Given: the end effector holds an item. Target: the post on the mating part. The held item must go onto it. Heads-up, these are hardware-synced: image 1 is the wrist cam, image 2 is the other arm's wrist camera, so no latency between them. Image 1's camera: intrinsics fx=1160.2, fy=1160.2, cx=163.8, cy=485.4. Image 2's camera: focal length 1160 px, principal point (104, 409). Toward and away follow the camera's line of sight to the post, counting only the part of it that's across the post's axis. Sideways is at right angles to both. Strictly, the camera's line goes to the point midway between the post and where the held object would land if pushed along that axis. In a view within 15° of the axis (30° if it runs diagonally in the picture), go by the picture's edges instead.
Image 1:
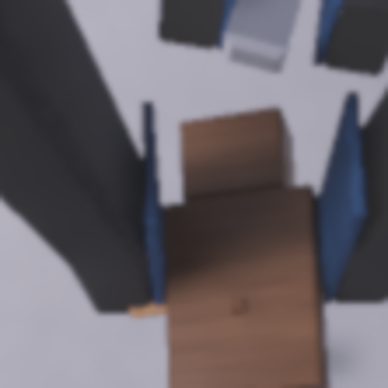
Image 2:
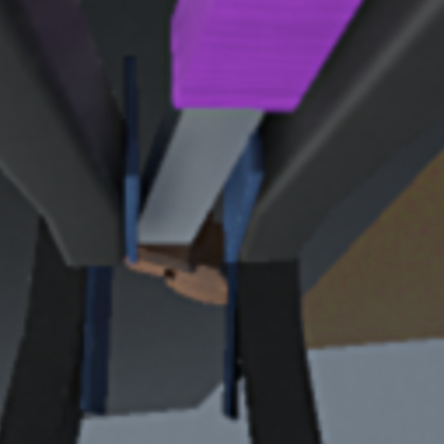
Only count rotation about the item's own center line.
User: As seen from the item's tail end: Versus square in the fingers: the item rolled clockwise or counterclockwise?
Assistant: counterclockwise

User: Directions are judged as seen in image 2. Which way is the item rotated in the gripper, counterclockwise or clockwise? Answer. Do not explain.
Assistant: clockwise

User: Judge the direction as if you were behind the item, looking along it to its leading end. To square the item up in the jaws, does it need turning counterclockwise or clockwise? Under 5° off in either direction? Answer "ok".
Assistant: clockwise

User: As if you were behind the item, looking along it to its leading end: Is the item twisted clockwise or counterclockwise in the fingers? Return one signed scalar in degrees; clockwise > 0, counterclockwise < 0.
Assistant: -14.4

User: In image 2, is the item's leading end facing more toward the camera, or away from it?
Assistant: toward
